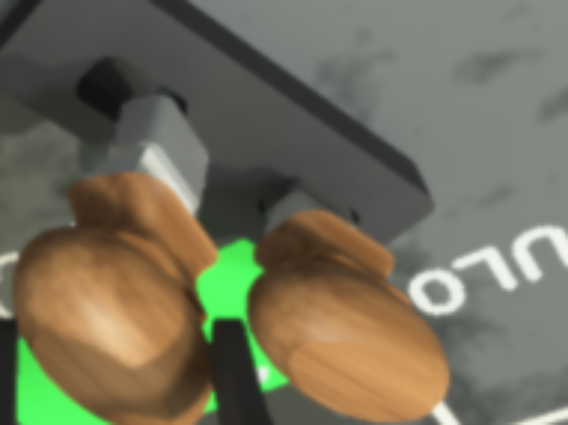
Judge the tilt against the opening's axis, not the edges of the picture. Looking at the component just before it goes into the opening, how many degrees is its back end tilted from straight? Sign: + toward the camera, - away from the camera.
-9.6°
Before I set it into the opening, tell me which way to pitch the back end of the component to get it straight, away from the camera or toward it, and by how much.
Toward the camera by 9.6°
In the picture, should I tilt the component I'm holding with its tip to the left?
Yes
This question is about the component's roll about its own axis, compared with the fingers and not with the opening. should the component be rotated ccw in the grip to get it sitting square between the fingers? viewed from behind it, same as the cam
no
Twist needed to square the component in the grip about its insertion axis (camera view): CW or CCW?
CW
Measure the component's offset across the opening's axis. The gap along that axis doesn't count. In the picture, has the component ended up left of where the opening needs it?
No
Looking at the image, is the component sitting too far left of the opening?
No
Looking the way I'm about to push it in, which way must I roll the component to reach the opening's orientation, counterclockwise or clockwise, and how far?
Counterclockwise, 22.5°.
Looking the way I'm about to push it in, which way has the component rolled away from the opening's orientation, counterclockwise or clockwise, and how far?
Clockwise, 22.5°.
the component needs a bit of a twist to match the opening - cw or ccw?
ccw
